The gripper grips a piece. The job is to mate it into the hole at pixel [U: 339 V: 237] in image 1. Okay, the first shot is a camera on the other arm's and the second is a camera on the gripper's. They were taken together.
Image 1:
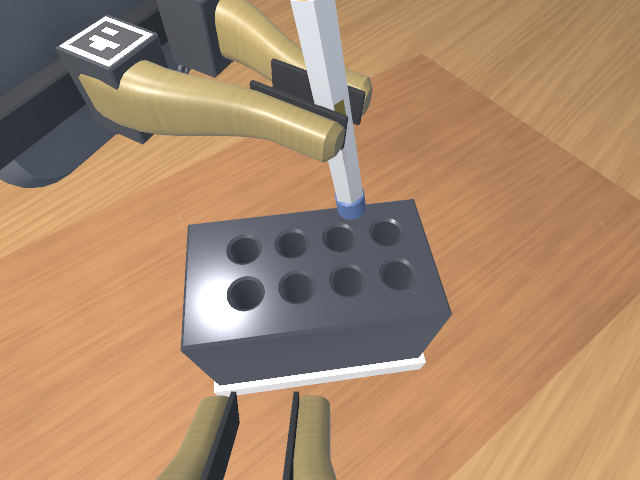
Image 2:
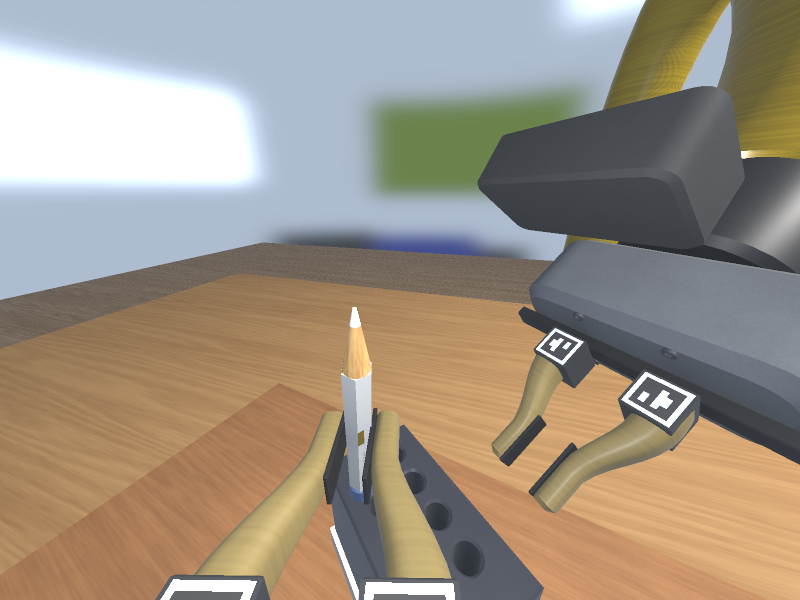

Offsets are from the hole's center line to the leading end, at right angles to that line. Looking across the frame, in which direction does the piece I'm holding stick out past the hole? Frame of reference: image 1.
To the right.
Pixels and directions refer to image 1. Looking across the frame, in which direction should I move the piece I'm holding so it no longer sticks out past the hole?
To the left.
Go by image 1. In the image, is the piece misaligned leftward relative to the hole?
No
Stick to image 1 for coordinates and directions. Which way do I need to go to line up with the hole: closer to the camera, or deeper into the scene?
Closer to the camera.
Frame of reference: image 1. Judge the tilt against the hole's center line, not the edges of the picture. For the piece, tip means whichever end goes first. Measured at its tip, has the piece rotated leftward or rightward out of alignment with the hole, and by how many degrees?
Rightward, 10°
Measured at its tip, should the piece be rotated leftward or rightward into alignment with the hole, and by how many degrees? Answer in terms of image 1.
Leftward, 10°
